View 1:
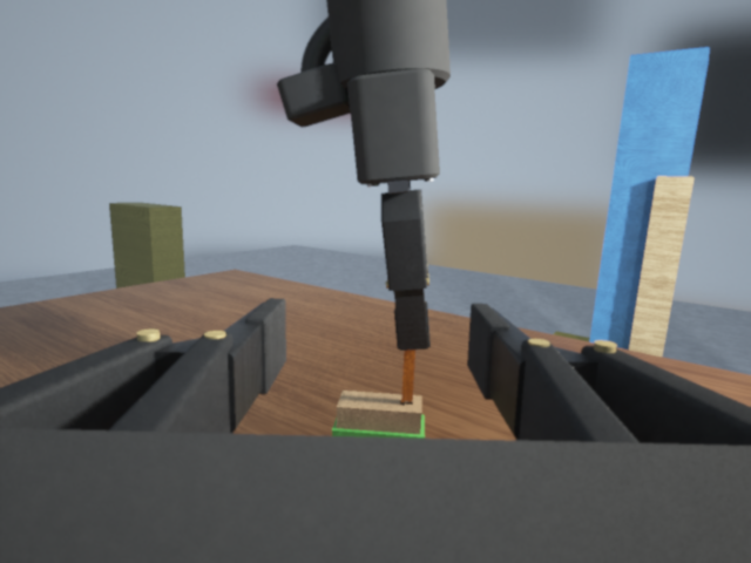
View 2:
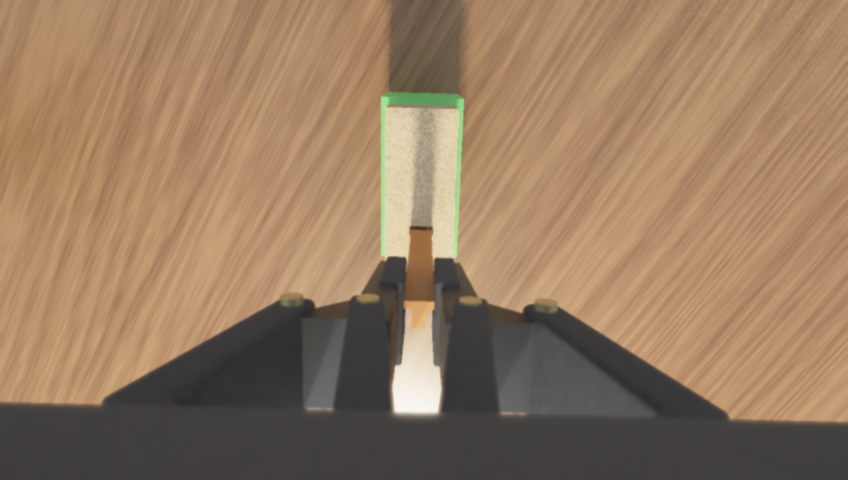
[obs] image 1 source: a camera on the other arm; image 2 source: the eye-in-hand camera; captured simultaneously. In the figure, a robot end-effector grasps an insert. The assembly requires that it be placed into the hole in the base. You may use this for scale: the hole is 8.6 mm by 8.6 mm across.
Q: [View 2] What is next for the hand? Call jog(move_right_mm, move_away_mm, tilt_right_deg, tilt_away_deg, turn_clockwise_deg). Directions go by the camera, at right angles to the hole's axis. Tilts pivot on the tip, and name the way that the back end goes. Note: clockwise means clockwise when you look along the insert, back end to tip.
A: jog(0.0, -0.4, 0, 0, 0)
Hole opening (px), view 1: [406, 402]
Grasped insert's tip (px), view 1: [407, 400]
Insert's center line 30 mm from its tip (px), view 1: [409, 359]
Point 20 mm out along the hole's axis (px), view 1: [407, 375]
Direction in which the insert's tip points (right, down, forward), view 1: [-0.04, 0.98, 0.22]
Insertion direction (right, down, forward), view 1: [-0.04, 0.98, 0.21]
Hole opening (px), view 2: [421, 237]
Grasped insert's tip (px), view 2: [421, 240]
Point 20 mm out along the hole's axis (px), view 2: [420, 256]
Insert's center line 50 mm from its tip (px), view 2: [419, 297]
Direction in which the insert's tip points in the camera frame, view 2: [0.00, -0.31, 0.95]
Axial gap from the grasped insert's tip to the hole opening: 2 mm
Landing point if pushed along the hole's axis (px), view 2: [421, 238]
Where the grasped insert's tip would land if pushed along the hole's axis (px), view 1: [406, 402]
